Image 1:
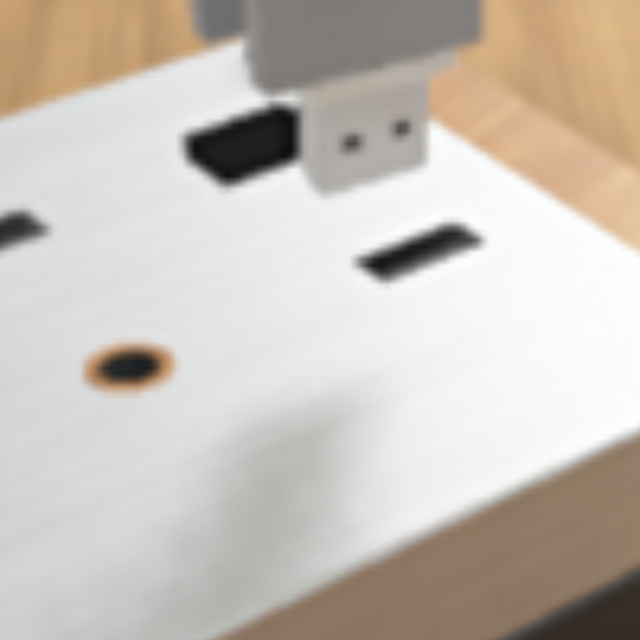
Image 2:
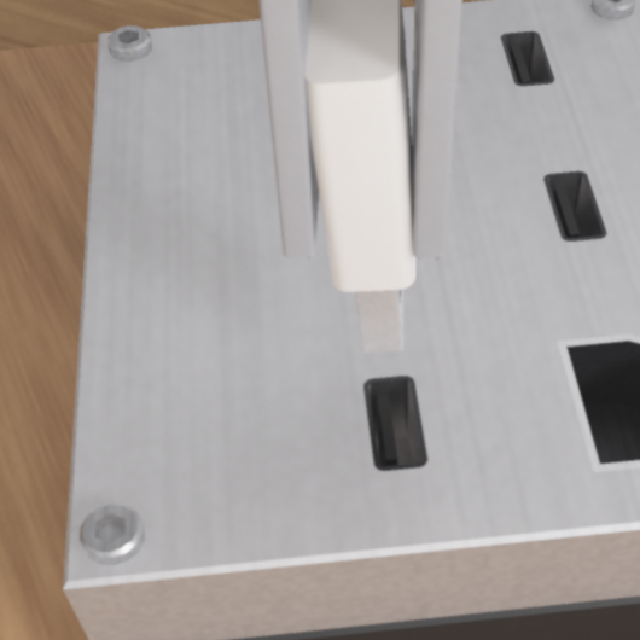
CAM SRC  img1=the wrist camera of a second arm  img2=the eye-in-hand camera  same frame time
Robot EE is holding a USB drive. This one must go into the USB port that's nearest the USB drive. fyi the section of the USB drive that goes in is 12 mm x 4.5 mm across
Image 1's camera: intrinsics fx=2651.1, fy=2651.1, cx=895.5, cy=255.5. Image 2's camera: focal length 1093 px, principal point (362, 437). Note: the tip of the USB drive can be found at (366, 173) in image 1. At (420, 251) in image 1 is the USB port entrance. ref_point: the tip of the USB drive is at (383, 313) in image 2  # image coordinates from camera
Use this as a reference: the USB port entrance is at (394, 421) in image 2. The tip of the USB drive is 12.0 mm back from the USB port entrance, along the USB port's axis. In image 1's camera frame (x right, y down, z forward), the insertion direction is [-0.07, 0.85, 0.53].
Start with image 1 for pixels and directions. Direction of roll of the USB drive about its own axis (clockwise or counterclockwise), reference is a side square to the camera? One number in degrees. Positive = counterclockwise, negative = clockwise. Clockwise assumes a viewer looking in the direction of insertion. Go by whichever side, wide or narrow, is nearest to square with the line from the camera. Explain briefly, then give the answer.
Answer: Across its tip, its midline runs from (311, 189) to (419, 157)
Square to the camera, that would run from (305, 173) to (427, 172)
So it's rolled about 27° counterclockwise
Answer: +27

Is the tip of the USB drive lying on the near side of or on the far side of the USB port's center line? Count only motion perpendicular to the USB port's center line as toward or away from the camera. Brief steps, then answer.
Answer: Image 1: tip at (366, 173), USB port at (420, 251)
Image 2: tip at (383, 313), USB port at (394, 421)
Let g be the gap along the axis, d the offset away from image 1's camera, and s the offset to the right in image 1
s ≈ -5.1 mm
In image 1 it looks 7.9 mm out along the axis: 0.85 g + 0.53 d + 0.01 s = 7.9
In image 2 it looks -1.2 mm across the axis (right is positive): 0.89 d - 0.46 s = -1.2
Solving: g = 11.8 mm, d = -4.0 mm
Answer: Near side

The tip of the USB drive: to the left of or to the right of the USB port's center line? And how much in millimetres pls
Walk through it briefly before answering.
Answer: Tip at (366, 173), USB port at (420, 251)
Gap along the axis ≈ 12.0 mm
Pushed straight in, it lands at (370, 274)
Its miss has a component of 50.6 px left
Scale that way ≈ 9.86 px/mm
Offset = 50.6 / 9.86 = 5.1 mm
Answer: 5.1 mm left

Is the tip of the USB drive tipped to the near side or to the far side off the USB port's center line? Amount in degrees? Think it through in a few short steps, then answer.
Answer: If it were straight, the USB drive would be seen about 60° from end-on
It's seen about 56° from end-on
Its rear end leans 60 - 56 = 4° to the near side, so its tip points to the far side
Answer: 4° to the far side

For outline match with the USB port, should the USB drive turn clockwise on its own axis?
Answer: No

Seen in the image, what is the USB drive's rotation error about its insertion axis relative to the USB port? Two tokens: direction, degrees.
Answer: clockwise 7
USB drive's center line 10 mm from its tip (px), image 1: (365, 88)
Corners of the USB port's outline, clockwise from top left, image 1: (355, 260), (455, 221), (484, 241), (384, 281)
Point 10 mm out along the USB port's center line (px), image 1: (418, 168)
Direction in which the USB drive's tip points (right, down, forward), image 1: [-0.10, 0.81, 0.57]
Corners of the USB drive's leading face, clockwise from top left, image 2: (364, 276), (403, 274), (403, 352), (362, 354)
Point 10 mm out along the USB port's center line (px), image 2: (394, 368)
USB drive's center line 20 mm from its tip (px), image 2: (369, 174)
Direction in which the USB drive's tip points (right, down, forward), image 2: [0.09, 0.59, 0.80]
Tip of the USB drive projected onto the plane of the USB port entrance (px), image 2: (384, 379)
